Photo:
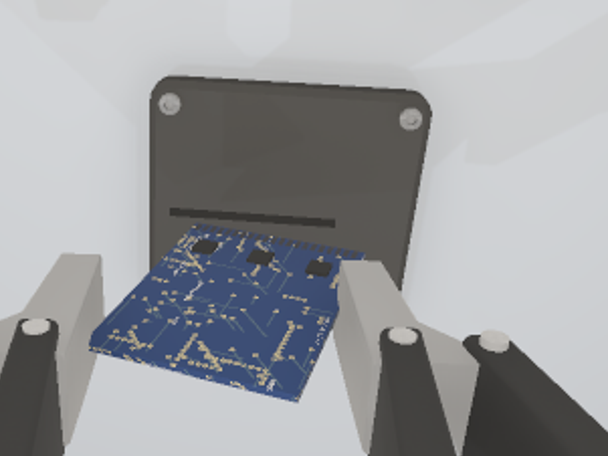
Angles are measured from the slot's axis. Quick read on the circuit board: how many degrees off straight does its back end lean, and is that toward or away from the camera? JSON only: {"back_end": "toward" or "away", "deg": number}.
{"back_end": "away", "deg": 3.7}

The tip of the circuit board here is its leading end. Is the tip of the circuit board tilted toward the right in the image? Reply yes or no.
yes

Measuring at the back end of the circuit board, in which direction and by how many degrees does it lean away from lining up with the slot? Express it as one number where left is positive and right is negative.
+16.5°

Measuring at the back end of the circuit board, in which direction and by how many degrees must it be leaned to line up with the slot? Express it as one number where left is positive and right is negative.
-16.5°

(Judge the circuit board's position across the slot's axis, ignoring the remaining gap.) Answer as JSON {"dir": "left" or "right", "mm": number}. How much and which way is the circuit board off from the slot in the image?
{"dir": "right", "mm": 7}
